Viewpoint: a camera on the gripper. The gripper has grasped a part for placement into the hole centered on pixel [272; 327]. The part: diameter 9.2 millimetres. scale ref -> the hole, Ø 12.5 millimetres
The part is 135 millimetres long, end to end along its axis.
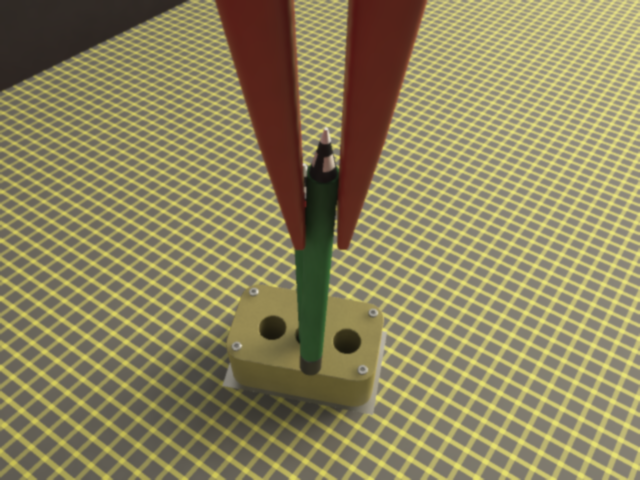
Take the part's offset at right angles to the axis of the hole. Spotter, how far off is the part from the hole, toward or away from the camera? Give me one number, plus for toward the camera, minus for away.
+25.2 mm
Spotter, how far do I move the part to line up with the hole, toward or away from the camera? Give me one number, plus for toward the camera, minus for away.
-25.2 mm
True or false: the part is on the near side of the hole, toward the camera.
True
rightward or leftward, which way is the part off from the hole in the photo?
rightward
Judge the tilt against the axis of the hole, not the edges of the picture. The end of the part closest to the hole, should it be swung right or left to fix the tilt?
It should be swung right.
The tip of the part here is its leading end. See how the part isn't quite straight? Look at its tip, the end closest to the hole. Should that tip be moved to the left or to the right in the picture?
Right
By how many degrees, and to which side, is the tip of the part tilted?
2° to the left
